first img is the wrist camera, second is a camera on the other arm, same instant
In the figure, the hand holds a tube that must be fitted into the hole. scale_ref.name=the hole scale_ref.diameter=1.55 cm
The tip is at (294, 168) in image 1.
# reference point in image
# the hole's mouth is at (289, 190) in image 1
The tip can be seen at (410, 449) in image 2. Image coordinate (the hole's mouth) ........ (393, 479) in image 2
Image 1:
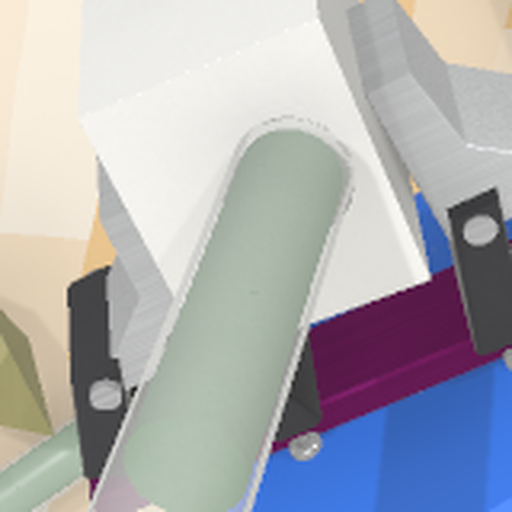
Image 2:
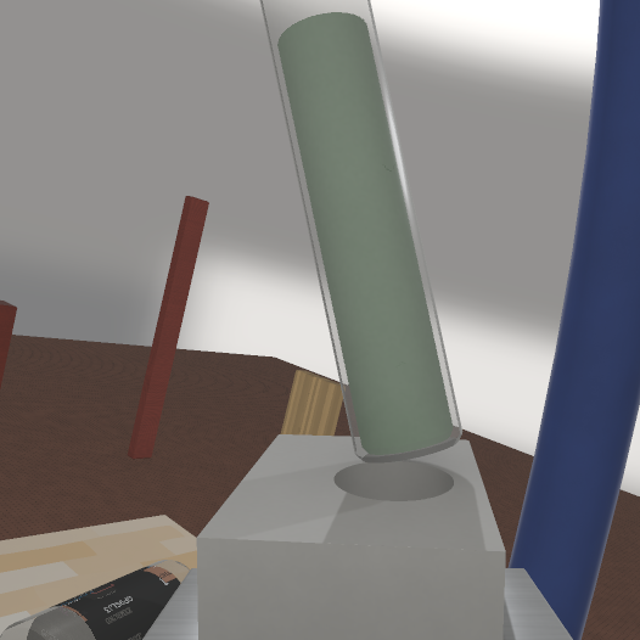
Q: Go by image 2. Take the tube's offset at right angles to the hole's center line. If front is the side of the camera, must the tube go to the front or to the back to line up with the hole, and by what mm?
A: To the front, 4.3 mm.

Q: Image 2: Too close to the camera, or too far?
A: Too far.

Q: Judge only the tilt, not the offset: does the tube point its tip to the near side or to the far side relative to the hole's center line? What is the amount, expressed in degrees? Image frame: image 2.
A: Near side, 6.1 deg
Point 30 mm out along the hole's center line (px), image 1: (306, 335)
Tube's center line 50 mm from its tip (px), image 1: (202, 421)
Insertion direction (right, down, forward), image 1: [0.02, -0.67, 0.74]
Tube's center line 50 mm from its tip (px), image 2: (334, 91)
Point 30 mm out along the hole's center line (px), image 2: (397, 245)
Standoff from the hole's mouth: 2.8 mm
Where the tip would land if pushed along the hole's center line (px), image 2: (409, 469)
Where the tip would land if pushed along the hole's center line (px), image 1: (292, 156)

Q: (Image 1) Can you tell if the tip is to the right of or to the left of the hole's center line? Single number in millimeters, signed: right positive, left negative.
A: 0.8

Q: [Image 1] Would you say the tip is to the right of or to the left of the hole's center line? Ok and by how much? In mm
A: Right, 0.8 mm

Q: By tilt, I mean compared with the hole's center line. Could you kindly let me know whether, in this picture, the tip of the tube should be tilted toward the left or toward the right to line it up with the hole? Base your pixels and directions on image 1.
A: The tip should be tilted toward the left.
